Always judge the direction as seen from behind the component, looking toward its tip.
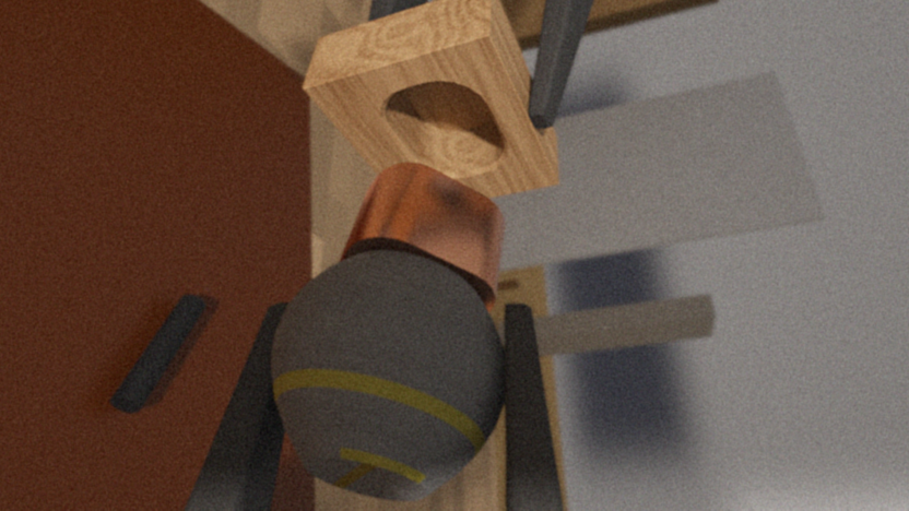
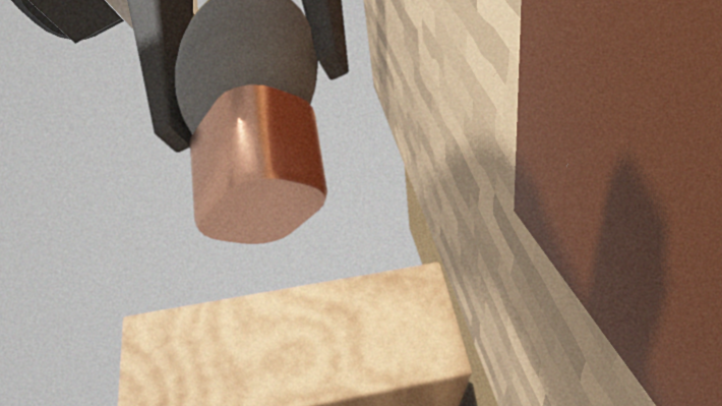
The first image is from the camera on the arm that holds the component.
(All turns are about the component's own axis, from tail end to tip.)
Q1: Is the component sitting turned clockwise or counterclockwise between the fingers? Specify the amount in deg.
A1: 32 degrees clockwise
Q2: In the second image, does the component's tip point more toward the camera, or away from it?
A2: toward
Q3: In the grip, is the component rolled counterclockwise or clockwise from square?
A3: clockwise
